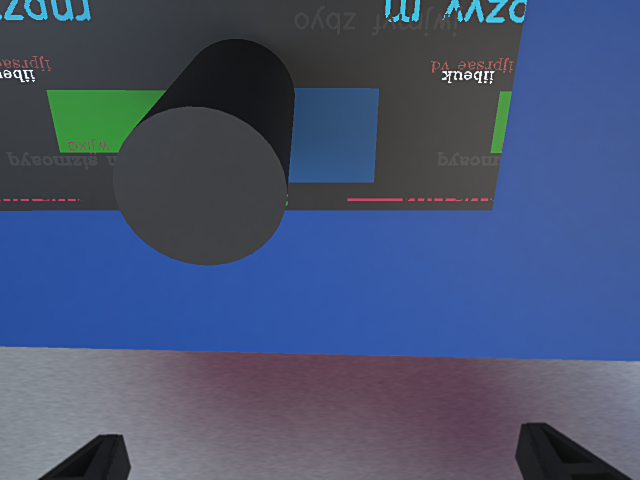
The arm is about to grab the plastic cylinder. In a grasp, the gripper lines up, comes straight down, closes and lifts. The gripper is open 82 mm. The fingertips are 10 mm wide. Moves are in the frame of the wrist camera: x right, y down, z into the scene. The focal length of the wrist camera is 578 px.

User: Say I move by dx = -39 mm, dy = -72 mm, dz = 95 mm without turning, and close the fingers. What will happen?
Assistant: It's held firmly, and lifts cleanly.

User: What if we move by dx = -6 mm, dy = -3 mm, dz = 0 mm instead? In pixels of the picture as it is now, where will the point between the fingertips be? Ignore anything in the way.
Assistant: (294, 429)

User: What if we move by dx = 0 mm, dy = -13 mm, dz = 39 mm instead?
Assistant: (322, 349)

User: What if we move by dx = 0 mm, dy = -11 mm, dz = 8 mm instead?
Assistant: (322, 382)

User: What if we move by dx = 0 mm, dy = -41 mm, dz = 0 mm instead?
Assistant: (322, 251)

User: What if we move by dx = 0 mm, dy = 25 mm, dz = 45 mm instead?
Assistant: (322, 477)
